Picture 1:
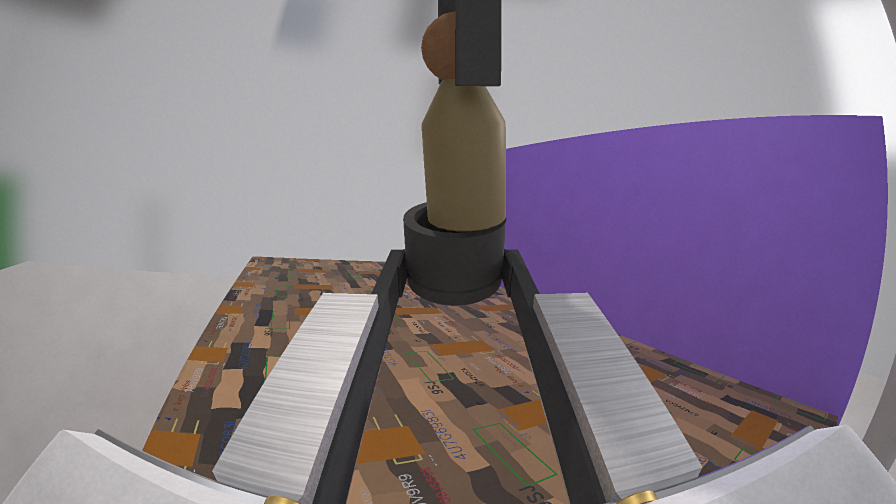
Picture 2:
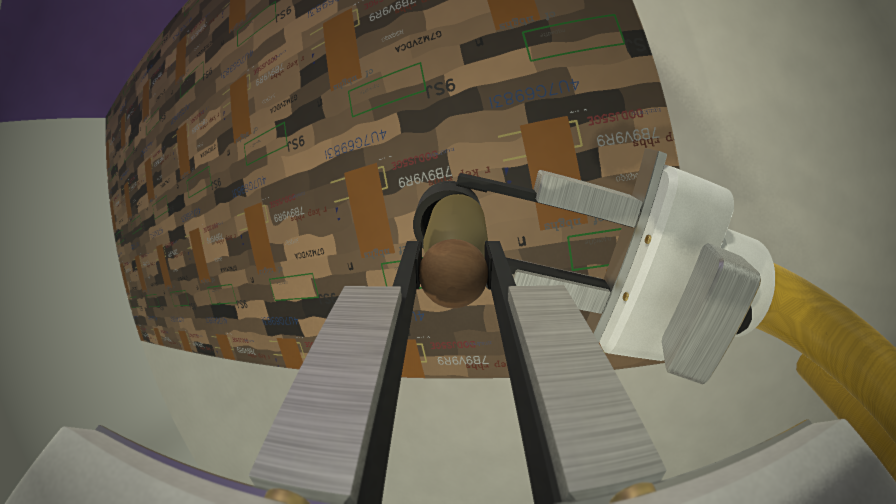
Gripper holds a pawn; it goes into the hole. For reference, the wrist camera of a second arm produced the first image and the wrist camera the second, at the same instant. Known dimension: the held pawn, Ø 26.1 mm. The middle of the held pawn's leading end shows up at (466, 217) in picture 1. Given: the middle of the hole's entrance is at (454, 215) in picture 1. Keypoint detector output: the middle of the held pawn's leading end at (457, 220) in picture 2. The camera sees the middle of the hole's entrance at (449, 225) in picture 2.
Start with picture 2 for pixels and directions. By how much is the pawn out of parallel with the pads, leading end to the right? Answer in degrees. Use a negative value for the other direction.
3

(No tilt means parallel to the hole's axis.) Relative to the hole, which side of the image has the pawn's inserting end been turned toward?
Right

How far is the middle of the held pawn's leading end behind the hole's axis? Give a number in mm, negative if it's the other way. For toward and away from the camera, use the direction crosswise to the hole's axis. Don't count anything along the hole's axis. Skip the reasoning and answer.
-3.1

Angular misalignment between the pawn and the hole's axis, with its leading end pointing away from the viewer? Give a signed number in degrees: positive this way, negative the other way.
-2
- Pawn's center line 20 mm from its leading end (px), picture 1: (464, 158)
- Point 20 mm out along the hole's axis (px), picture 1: (454, 158)
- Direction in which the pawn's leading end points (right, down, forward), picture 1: [0.05, 0.91, 0.42]
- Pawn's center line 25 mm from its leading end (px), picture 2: (456, 239)
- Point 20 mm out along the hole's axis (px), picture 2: (449, 240)
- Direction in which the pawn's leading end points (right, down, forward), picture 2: [0.04, -0.40, 0.92]
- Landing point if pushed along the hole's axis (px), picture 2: (457, 219)
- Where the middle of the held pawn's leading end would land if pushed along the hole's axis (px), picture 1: (466, 219)
